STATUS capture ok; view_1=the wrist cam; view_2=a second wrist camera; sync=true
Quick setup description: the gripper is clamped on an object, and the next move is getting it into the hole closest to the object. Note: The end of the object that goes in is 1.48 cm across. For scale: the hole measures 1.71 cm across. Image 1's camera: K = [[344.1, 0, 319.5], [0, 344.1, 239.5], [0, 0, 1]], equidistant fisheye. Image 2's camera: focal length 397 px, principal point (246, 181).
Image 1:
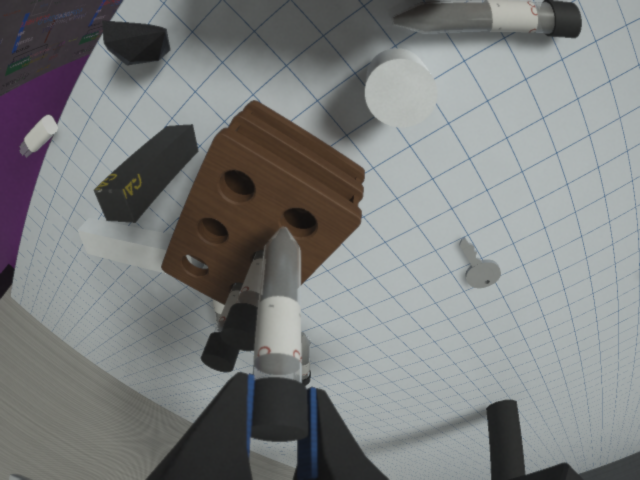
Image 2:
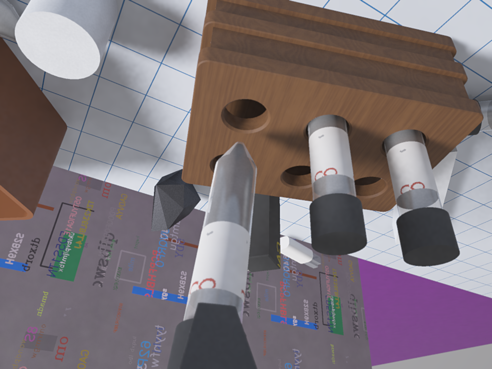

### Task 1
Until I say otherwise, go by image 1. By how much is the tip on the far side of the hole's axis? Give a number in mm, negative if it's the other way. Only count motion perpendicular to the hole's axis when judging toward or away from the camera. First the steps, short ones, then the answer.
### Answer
Image 1: tip at (283, 229), hole at (297, 224)
Image 2: tip at (239, 145), hole at (245, 117)
Let g be the gap along the axis, d the offset away from image 1's camera, and s the offset to the right in image 1
s ≈ -5.4 mm
In image 1 it looks 4.3 mm out along the axis: 0.64 g + 0.77 d + 0.02 s = 4.3
In image 2 it looks -1.7 mm across the axis (right is positive): 1.0 d - 0.09 s = -1.7
Solving: g = 9.5 mm, d = -2.2 mm
Answer: -2.2
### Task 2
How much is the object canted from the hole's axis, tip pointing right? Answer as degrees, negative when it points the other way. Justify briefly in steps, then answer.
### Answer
Tip at (283, 229)
50 mm back along its center line: (278, 326)
If it were straight, that would be at (250, 322)
The difference has a component of 27.6 px right
At about 3.0 px/mm, that's 27.6 / 3.0 = 9.2 mm
Its tail end leans asin(9.2 / 50) = 11° that way, so its tip points left
Answer: -11
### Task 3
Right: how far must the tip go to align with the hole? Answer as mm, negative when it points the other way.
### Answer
5.4
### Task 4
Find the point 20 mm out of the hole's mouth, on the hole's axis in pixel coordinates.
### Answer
(288, 253)
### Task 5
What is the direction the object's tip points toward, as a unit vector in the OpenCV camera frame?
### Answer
[-0.04, -0.66, 0.75]
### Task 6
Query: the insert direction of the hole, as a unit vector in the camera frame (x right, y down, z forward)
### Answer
[0.14, -0.64, 0.75]
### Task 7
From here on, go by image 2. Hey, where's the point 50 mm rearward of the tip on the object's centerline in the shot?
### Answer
(222, 256)
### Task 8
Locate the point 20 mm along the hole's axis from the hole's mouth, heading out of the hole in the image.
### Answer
(243, 158)
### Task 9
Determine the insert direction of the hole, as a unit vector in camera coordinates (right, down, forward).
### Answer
[0.04, -0.82, 0.56]
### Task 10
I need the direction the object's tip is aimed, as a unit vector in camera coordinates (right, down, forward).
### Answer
[0.09, -0.71, 0.70]
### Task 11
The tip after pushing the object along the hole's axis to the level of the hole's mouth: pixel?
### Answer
(240, 126)
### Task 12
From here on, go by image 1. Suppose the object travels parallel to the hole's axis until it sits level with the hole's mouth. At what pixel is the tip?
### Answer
(288, 216)
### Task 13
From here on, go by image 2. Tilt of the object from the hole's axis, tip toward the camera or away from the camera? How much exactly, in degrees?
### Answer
away, 10°
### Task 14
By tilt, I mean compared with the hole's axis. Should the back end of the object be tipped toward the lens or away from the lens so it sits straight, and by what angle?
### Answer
Away from the lens, 10°
